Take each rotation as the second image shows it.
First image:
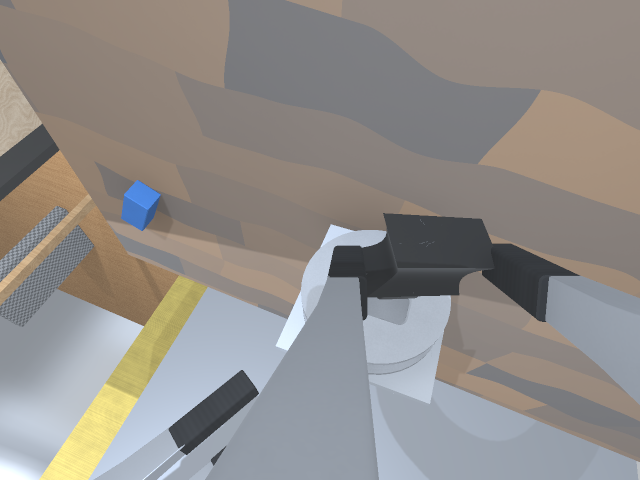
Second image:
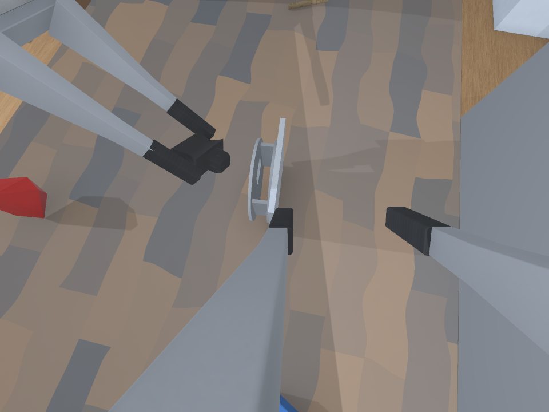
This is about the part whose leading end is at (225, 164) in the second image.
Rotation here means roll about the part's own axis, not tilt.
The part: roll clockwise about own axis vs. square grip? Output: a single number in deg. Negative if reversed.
10

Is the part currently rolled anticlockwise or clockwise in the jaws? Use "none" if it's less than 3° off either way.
Clockwise

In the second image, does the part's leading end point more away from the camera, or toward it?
Toward
